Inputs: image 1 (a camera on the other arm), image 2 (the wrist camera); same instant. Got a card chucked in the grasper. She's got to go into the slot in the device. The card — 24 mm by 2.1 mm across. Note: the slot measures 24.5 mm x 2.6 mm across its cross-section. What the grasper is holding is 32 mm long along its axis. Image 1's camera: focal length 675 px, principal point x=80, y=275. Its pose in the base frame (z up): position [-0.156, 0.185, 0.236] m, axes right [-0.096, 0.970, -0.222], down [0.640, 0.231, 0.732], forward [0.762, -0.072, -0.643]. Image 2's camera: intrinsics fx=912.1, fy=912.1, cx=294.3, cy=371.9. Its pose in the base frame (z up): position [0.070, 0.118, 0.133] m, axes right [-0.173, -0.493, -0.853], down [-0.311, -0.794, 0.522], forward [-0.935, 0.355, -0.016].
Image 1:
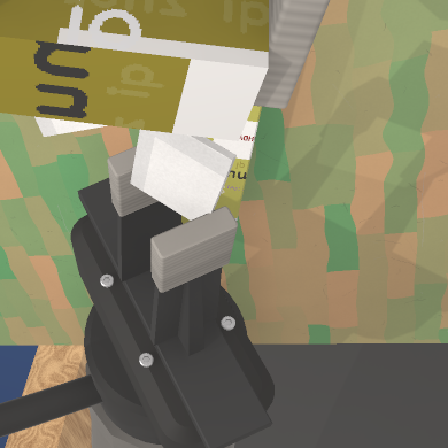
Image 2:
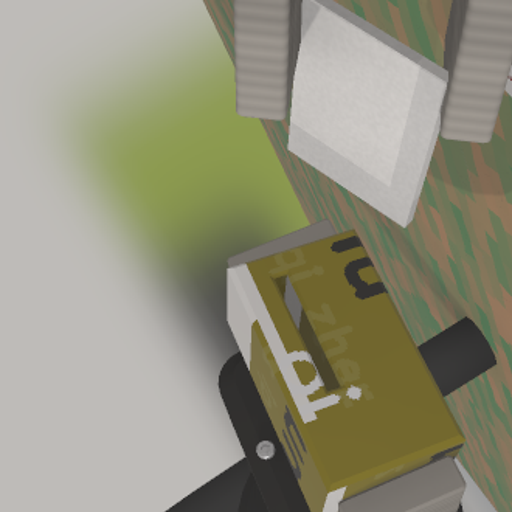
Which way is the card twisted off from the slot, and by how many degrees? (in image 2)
Counterclockwise, 29°
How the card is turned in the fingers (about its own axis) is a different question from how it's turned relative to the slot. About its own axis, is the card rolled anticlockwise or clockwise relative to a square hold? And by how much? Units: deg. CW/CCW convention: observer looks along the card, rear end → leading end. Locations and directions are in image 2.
Clockwise, 31 degrees
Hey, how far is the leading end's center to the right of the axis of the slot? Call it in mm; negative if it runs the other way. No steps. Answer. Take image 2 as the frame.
2.9
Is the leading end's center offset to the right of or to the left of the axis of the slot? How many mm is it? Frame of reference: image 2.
Right, 2.9 mm
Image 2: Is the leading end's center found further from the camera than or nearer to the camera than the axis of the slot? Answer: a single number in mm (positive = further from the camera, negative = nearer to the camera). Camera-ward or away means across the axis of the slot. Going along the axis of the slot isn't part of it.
15.4
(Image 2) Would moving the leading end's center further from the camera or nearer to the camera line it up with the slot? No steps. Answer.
Nearer
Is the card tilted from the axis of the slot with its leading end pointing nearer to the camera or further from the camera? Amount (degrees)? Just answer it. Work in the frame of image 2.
0 degrees
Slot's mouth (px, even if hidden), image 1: x=147, y=97
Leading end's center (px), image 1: x=189, y=131
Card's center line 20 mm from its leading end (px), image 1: x=175, y=179
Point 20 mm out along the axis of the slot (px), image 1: x=136, y=157
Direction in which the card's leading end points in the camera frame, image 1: [0.03, -0.42, -0.91]
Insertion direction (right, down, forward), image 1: [0.03, -0.42, -0.91]
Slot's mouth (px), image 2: x=306, y=329
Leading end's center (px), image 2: x=348, y=185
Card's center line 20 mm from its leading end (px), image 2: x=365, y=98
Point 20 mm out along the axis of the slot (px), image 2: x=316, y=268
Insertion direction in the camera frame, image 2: [-0.06, 0.44, 0.90]
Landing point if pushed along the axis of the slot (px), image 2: x=334, y=260
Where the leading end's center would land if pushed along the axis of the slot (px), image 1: x=209, y=62
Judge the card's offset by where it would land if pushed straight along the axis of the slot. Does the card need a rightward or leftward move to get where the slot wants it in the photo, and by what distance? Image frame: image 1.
Leftward, 10.2 mm
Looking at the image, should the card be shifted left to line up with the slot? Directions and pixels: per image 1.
Yes
